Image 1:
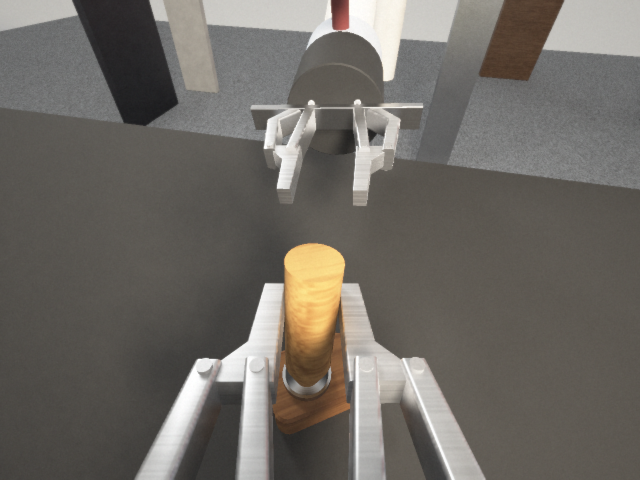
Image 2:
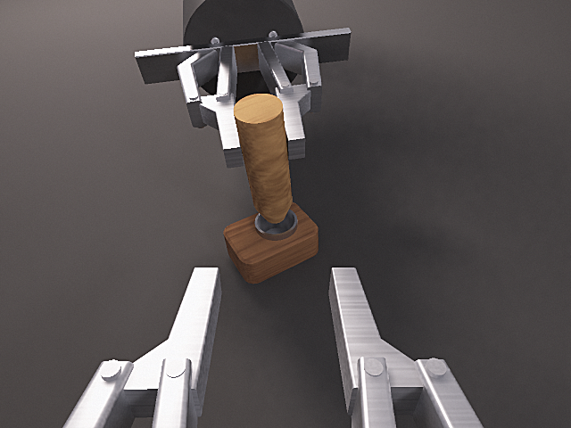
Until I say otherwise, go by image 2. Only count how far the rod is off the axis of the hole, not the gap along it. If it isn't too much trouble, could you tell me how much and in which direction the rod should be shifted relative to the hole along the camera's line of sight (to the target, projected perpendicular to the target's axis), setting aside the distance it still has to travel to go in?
2.4 mm toward the camera

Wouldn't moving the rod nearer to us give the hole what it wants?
Yes

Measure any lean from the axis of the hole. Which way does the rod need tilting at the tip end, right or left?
Left

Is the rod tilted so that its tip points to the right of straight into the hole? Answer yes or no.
yes

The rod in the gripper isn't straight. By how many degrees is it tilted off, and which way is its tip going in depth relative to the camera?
8°, tip away from the camera

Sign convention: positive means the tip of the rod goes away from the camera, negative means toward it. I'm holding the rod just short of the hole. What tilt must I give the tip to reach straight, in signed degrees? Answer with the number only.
-8

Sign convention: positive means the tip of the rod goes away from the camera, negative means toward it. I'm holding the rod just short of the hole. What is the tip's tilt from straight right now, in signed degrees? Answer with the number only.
8
